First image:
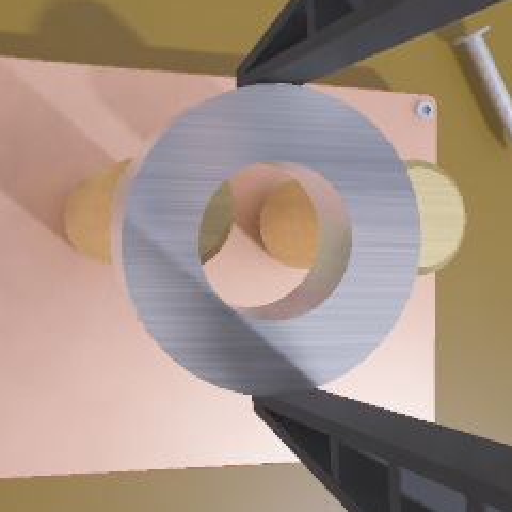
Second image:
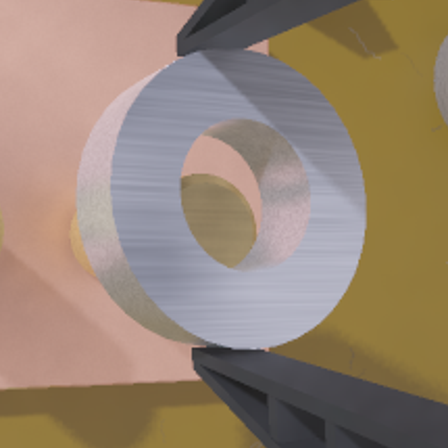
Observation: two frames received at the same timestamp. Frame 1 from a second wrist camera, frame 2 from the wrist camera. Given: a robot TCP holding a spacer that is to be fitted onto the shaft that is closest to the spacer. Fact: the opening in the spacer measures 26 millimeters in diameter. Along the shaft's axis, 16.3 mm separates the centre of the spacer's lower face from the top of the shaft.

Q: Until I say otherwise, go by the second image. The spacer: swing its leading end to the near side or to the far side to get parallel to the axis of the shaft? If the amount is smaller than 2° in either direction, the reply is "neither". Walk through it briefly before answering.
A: Leading end at (203, 204)
10 mm back along its center line: (232, 197)
If it were straight, that would be at (228, 202)
The difference has a component of 5.2 px to the far side
At about 5.2 px/mm, that's 5.2 / 5.2 = 1.0 mm
Its back end leans asin(1.0 / 10) = 6° that way, so its leading end points to the near side
So: far side

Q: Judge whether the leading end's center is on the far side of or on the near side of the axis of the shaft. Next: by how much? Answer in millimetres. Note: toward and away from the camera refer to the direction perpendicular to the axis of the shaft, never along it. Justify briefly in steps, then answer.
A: The second image: leading end at (203, 204), shaft at (207, 234)
The first image: leading end at (250, 234), shaft at (177, 207)
Let g be the gap along the axis, d the offset away from the second image's camera, and s the offset downward in the second image
s ≈ -5.8 mm
In the second image it looks -0.7 mm out along the axis: 0.43 g + 0.9 d + 0.04 s = -0.7
In the first image it looks 12.2 mm out along the axis: 0.3 g - 0.95 d + 0.12 s = 12.2
Solving: g = 16.5 mm, d = -8.4 mm
So: 8.4 mm to the near side

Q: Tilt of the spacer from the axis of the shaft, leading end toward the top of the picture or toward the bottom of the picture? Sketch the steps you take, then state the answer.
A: Leading end at (203, 204)
10 mm back along its center line: (232, 197)
If it were straight, that would be at (228, 202)
The difference has a component of 4.5 px toward the top of the picture
At about 5.82 px/mm, that's 4.5 / 5.82 = 0.8 mm
Its back end leans asin(0.8 / 10) = 5° that way, so its leading end points toward the bottom of the picture
So: down
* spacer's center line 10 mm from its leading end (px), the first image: (267, 238)
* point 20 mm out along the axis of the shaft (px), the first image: (212, 202)
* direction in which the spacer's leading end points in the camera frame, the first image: [-0.19, -0.04, 0.98]
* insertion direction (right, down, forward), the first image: [-0.29, 0.04, 0.96]
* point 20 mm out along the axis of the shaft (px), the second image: (254, 234)
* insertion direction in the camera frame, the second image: [-0.32, 0.07, 0.94]
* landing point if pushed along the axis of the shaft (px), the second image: (168, 207)
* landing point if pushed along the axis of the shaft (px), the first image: (219, 235)

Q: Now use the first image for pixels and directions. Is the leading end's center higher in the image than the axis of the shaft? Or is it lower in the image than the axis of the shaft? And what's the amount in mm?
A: 6.2 mm lower

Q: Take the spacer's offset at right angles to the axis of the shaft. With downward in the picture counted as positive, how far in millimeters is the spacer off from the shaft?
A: +6.2 mm
